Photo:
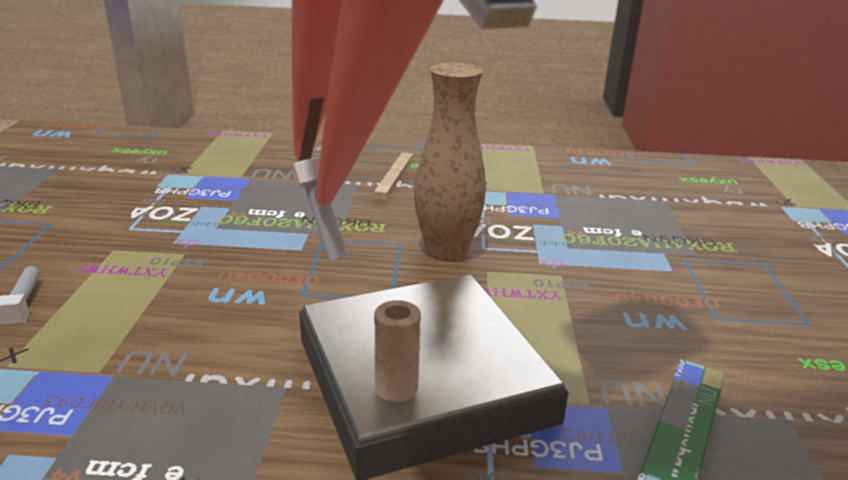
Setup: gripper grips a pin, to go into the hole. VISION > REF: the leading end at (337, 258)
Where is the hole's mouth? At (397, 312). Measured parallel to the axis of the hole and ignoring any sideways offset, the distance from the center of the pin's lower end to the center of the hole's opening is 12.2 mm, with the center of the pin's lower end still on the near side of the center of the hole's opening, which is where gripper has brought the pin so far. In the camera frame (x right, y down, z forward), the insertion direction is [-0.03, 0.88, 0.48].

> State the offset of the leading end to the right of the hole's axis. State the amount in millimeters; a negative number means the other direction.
-21.7
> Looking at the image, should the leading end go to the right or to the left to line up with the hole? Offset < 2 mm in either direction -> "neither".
Right
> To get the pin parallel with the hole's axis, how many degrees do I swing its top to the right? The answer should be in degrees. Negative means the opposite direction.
17
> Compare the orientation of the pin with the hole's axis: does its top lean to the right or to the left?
Left
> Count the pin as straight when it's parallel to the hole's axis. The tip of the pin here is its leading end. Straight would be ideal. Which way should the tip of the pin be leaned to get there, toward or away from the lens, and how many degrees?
Away from the lens, 30°
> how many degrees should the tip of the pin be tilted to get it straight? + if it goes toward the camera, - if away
-30°
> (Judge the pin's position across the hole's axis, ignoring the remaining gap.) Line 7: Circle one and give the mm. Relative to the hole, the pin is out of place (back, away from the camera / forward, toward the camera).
Back, away from the camera, 18.4 mm
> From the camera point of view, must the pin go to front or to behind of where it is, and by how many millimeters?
To front, 18.4 mm
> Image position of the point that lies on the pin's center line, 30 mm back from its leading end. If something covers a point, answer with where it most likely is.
(313, 181)
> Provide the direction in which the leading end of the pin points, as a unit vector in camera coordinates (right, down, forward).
[0.30, 0.95, 0.01]
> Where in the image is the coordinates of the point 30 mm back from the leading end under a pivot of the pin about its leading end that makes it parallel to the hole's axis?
(335, 184)
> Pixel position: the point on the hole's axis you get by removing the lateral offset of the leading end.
(398, 283)
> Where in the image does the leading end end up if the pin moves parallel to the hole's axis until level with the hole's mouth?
(338, 285)
